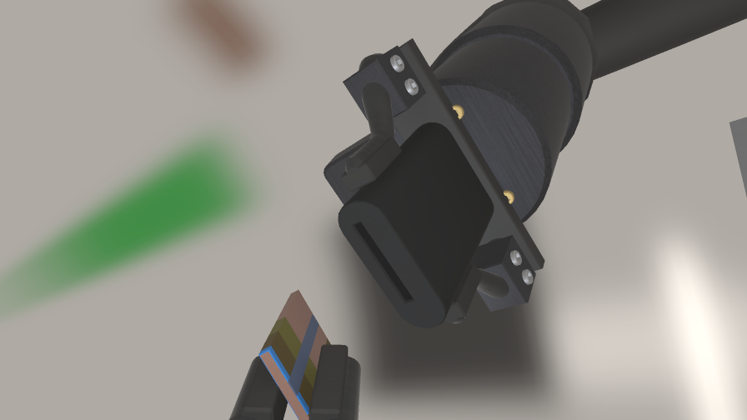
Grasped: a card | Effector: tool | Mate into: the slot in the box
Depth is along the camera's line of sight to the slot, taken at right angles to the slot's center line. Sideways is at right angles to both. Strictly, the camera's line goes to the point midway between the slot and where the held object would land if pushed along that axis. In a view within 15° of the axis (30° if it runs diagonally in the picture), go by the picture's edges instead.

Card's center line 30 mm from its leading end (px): (300, 403)
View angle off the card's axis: 24°
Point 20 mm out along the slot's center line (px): (347, 314)
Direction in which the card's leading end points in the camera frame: [0.01, -0.16, 0.99]
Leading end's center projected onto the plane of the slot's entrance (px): (357, 283)
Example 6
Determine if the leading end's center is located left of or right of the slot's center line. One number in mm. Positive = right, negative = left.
-2
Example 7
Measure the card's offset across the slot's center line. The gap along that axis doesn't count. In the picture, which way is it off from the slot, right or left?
left
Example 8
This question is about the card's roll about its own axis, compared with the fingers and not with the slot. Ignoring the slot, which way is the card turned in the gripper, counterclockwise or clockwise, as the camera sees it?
It's turned counterclockwise in the gripper.
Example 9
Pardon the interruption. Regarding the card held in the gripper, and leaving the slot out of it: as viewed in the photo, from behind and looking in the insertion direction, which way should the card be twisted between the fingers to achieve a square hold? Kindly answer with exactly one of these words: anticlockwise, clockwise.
clockwise
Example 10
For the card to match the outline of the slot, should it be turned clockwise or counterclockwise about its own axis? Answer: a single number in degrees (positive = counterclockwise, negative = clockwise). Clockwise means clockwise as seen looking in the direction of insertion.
+3
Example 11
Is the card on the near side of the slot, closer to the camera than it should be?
No
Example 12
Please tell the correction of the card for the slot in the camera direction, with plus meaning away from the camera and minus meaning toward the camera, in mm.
-12 mm
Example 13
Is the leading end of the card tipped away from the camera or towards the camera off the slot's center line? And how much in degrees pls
Away, 31°
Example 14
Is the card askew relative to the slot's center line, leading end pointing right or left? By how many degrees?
Left, 9°
